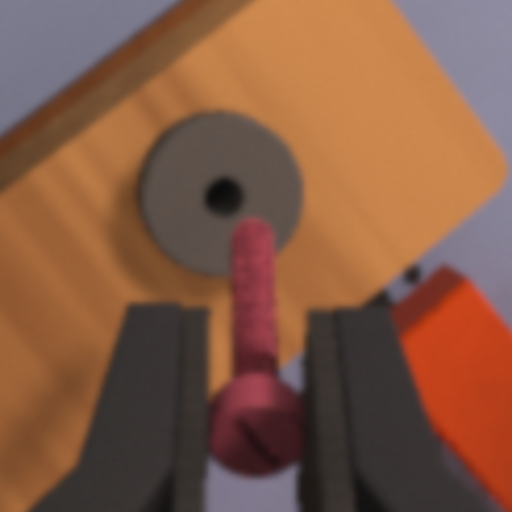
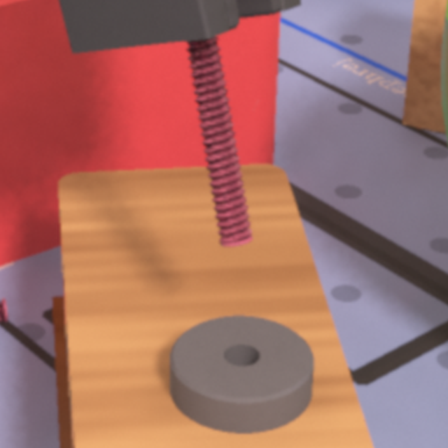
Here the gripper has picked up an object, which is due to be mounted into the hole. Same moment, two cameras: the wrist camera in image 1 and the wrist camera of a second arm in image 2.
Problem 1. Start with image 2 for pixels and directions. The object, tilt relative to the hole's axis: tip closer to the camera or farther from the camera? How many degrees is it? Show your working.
If it were straight, the object would be seen about 58° from end-on
It's seen about 76° from end-on
Its back end leans 76 - 58 = 18° farther from the camera, so its tip points closer to the camera
Answer: Closer, 18 degrees

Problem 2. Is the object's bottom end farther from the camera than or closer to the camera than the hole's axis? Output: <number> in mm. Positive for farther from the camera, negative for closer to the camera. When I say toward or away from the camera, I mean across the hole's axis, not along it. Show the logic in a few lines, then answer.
Image 2: tip at [236, 242], hole at [241, 355]
Image 1: tip at [252, 236], hole at [224, 197]
Let g be the gap along the axis, d the offset away from image 2's camera, and s the offset to the right in image 2
s ≈ -1.0 mm
In image 2 it looks 12.7 mm out along the axis: 0.8 g + 0.59 d = 12.7
In image 1 it looks 0.9 mm across the axis (down is positive): 0.95 d - 0.31 s = 0.9
Solving: g = 15.4 mm, d = 0.6 mm
Answer: 0.6

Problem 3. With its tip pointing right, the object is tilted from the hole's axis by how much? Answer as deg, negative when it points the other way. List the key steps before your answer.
Tip at [236, 242]
20 mm back along its center line: [206, 67]
If it were straight, that would be at [241, 81]
The difference has a component of 36.4 px left
At about 9.27 px/mm, that's 36.4 / 9.27 = 3.9 mm
Its back end leans asin(3.9 / 20) = 11° that way, so its tip points right
Answer: 11

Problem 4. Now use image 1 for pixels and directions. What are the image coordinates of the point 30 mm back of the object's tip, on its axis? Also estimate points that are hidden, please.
[256, 426]

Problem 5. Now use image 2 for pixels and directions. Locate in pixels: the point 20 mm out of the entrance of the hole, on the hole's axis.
[246, 210]

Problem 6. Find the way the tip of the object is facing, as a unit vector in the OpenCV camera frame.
[0.18, 0.95, 0.27]

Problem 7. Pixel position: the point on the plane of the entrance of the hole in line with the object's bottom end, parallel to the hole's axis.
[233, 351]

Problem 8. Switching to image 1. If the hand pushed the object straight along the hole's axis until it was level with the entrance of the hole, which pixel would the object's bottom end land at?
[223, 208]

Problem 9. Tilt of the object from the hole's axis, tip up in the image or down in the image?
Up
